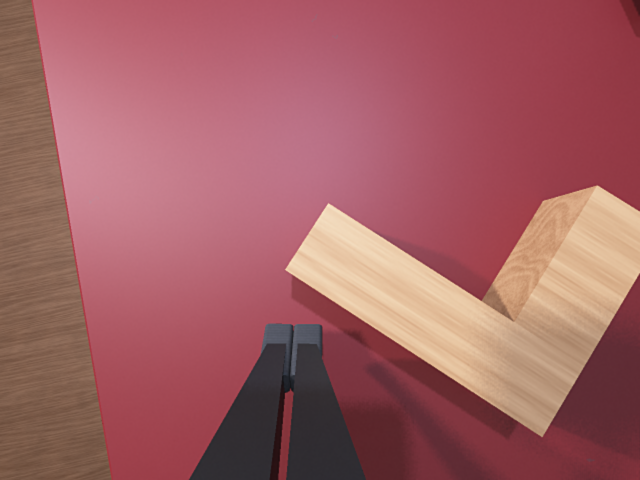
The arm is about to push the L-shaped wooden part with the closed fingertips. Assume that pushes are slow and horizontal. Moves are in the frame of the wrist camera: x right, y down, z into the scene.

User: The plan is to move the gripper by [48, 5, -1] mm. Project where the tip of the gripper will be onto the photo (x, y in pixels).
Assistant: [422, 347]

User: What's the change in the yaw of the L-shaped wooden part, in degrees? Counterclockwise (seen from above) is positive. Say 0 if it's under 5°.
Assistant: 0

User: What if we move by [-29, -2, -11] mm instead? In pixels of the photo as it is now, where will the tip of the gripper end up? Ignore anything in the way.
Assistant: [208, 334]

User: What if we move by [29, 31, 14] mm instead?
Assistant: [367, 400]

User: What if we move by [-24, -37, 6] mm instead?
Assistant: [233, 234]

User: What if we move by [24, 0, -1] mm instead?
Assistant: [357, 333]

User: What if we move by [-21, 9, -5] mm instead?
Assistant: [234, 361]

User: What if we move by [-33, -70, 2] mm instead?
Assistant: [207, 145]
